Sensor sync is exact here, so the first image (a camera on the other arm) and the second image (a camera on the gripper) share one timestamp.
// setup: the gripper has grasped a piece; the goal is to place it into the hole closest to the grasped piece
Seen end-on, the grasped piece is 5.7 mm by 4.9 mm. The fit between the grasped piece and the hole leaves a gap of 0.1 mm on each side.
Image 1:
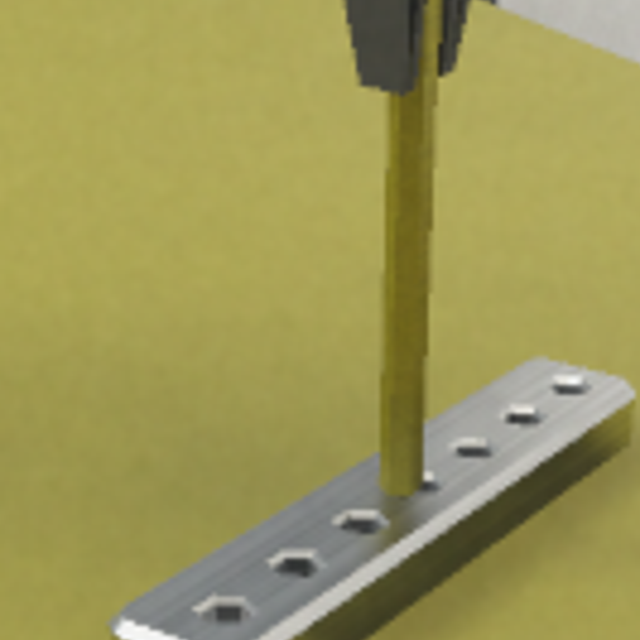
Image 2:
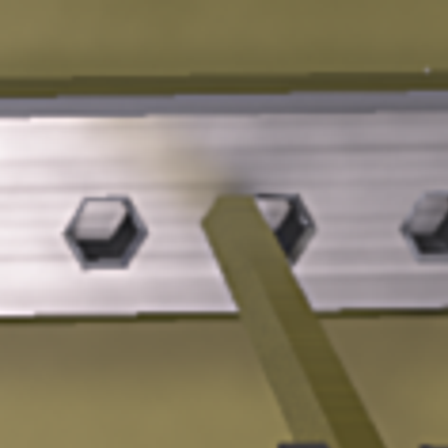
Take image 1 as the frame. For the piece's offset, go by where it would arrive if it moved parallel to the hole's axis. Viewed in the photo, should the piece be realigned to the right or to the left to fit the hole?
Right

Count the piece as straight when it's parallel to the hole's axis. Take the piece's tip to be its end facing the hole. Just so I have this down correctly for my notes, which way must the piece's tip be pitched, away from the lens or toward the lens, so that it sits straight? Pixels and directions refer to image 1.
Toward

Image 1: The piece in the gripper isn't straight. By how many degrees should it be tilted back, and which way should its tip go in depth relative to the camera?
4°, tip toward the camera

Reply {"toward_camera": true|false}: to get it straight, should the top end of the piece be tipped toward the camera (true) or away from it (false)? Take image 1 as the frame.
{"toward_camera": false}

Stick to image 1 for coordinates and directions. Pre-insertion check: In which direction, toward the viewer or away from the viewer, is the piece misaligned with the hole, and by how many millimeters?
Toward the viewer, 2.6 mm

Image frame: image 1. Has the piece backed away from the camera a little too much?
No
